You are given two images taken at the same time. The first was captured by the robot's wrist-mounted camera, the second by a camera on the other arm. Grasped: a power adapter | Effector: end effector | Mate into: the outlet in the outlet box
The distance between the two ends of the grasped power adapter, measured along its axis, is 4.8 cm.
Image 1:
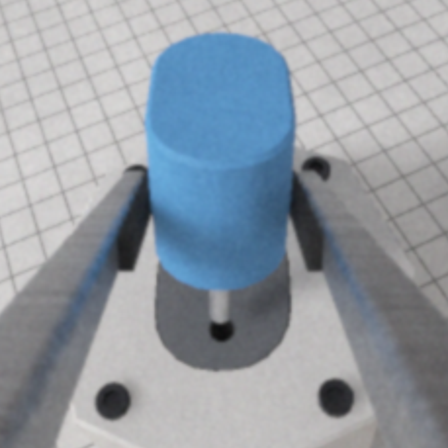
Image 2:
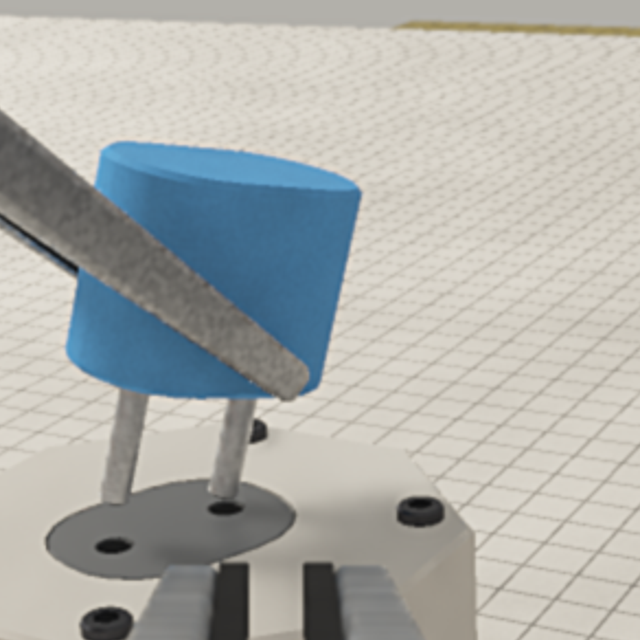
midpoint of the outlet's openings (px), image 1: [222, 285]
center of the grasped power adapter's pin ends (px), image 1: [220, 276]
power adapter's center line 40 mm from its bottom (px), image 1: [220, 127]
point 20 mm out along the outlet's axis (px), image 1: [212, 241]
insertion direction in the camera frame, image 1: [0.10, 0.62, 0.78]
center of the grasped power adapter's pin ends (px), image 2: [169, 498]
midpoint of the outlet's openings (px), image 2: [171, 526]
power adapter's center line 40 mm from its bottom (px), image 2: [224, 224]
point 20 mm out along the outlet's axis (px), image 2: [160, 394]
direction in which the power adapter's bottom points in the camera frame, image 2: [-0.20, 0.94, 0.27]
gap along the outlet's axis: 4 mm
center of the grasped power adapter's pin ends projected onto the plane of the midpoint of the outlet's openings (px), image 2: [171, 526]
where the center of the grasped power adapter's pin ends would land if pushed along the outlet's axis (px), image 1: [222, 285]
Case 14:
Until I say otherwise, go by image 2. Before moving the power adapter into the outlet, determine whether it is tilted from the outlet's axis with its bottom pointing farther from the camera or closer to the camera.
closer
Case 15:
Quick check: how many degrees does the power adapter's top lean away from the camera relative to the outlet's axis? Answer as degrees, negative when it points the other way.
+3
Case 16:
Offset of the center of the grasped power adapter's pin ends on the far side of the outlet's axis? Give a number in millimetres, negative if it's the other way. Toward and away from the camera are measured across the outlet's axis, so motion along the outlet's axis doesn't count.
0
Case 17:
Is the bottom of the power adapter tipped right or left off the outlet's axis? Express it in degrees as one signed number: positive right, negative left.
-15
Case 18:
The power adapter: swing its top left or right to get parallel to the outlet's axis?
left
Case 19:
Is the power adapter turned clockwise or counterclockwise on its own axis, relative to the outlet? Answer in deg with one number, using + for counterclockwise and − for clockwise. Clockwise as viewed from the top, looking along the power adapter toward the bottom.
+1
